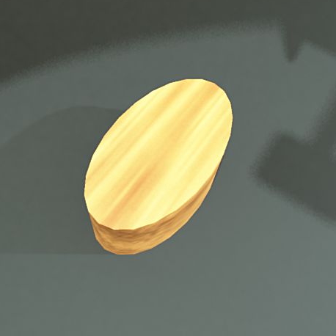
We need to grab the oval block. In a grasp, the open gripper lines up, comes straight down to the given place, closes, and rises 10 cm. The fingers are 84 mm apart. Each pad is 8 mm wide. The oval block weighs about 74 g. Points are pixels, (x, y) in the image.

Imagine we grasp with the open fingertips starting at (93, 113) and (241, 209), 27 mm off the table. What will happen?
It's held firmly, and lifts cleanly.
